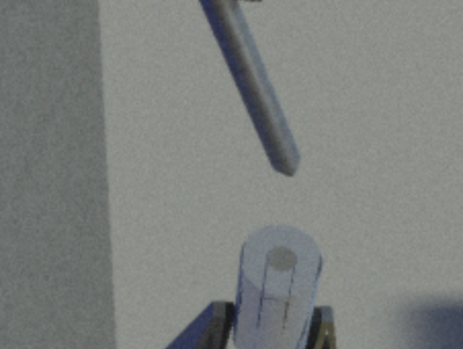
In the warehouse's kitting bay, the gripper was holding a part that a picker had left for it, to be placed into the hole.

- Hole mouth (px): (281,258)
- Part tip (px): (291,172)
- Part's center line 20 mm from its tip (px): (260,100)
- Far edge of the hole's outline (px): (283,246)
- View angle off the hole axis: 35°
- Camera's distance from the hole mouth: 19.4 cm
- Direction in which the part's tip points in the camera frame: [0.30, 0.77, 0.57]
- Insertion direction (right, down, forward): [-0.07, 0.77, 0.63]
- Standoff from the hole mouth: 27.4 mm
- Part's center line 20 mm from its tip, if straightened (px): (301,101)
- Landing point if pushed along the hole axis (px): (278,254)
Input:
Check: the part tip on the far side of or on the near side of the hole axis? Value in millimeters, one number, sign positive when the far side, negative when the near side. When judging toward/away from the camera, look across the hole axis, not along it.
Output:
+0.9
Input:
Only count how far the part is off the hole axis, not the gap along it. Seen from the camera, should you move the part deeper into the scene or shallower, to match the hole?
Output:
Shallower
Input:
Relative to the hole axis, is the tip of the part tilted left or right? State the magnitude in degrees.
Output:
Right, 22°
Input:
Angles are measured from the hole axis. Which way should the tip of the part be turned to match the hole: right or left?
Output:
Left
